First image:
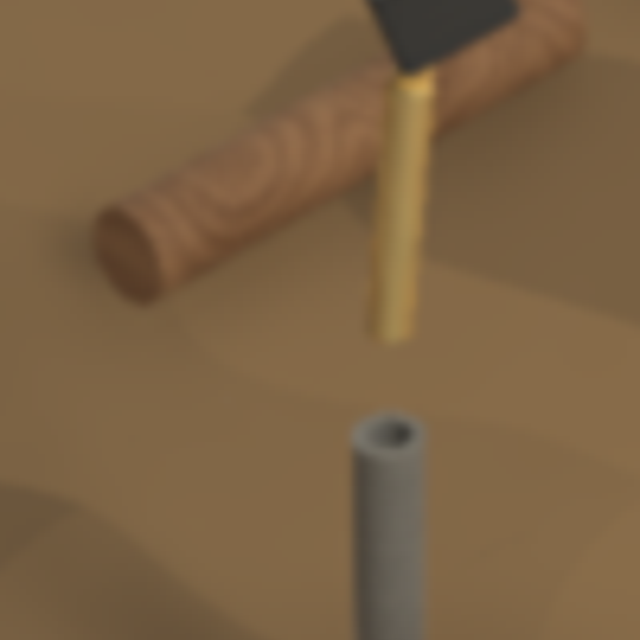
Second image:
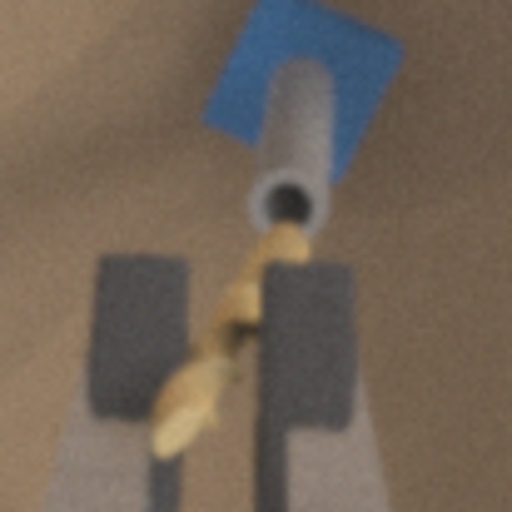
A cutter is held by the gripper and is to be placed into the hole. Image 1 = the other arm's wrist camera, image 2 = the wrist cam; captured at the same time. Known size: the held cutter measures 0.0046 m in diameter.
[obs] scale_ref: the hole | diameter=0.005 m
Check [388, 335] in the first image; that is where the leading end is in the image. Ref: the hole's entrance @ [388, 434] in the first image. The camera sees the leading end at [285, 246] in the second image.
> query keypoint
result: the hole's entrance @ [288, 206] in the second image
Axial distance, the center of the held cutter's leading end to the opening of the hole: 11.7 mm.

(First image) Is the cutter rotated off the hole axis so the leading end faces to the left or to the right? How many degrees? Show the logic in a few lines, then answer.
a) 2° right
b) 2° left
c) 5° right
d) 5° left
Leading end at [388, 335]
20 mm back along its center line: [405, 138]
If it were straight, that would be at [388, 150]
The difference has a component of 17.2 px to the right
At about 10.7 px/mm, that's 17.2 / 10.7 = 1.6 mm
Its back end leans asin(1.6 / 20) = 5° that way, so its leading end points to the left
So: d
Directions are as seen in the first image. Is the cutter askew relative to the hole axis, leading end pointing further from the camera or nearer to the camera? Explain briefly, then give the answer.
Leading end at [388, 335]
20 mm back along its center line: [405, 138]
If it were straight, that would be at [388, 150]
The difference has a component of 13.0 px further from the camera
At about 5.47 px/mm, that's 13.0 / 5.47 = 2.4 mm
Its back end leans asin(2.4 / 20) = 7° that way, so its leading end points nearer to the camera
So: nearer
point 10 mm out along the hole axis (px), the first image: [388, 349]
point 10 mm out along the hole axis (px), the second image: [284, 239]
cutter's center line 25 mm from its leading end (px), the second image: [246, 312]
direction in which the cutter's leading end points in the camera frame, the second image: [0.22, -0.15, 0.96]
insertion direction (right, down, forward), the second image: [0.13, -0.26, 0.96]
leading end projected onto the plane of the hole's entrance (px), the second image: [289, 207]
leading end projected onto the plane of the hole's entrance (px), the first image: [388, 435]
